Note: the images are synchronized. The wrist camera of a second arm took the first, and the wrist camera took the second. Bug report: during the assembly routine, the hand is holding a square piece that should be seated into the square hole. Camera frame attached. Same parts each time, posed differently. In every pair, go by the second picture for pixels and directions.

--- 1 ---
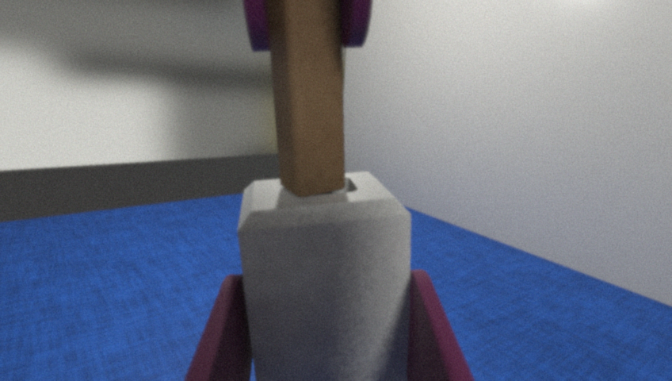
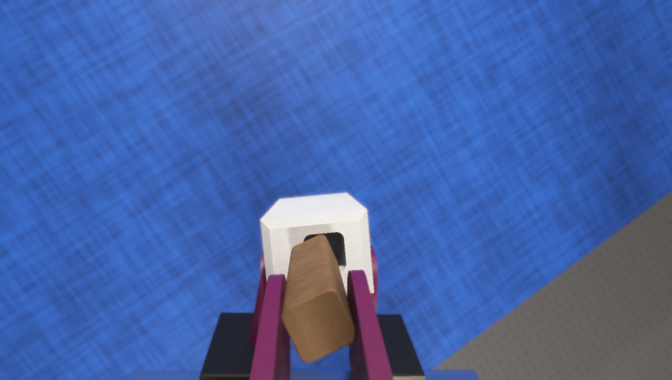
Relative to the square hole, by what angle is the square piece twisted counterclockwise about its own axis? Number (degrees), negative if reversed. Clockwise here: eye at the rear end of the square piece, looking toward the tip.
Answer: 19
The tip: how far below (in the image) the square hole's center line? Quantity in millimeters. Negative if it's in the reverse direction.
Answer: 0.8
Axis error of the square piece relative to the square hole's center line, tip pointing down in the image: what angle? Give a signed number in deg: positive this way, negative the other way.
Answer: -2
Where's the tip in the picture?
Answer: (314, 257)

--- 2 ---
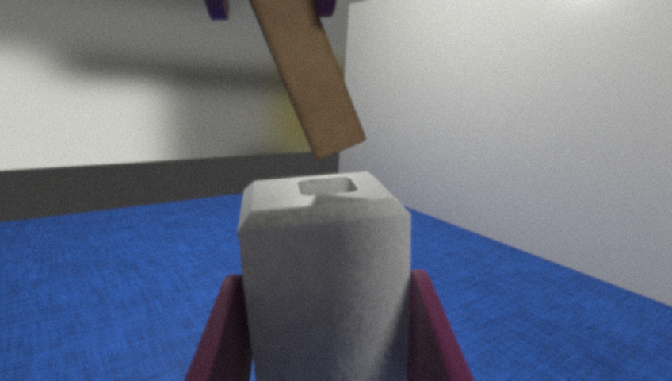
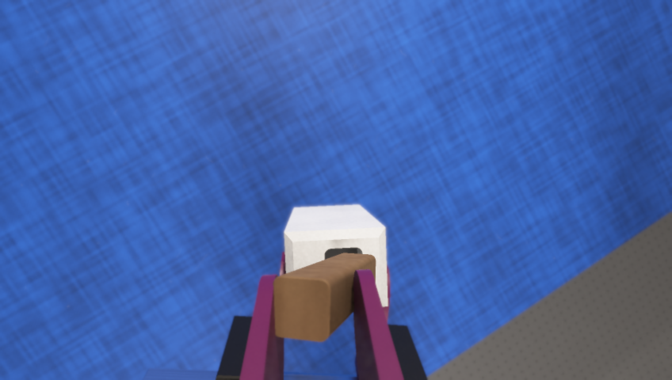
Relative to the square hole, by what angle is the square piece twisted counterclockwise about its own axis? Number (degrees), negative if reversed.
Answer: -3
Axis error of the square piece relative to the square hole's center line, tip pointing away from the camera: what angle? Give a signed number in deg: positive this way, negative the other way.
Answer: 13
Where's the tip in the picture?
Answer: (356, 272)
